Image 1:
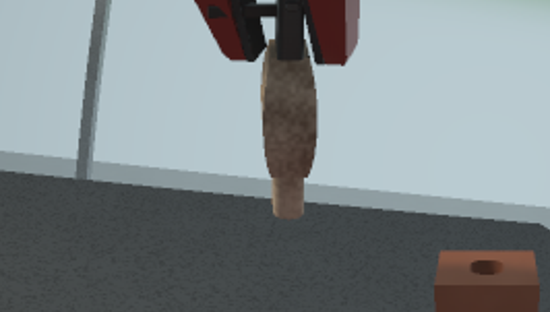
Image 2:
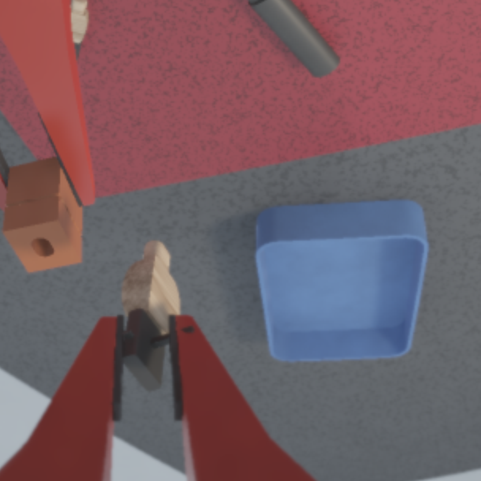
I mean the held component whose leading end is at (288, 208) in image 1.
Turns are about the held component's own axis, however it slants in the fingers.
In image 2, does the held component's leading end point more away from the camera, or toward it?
away

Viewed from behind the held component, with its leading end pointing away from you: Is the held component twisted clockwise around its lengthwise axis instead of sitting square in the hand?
no

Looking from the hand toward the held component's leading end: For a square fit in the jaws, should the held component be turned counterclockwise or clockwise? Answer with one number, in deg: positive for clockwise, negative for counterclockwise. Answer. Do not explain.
28.7
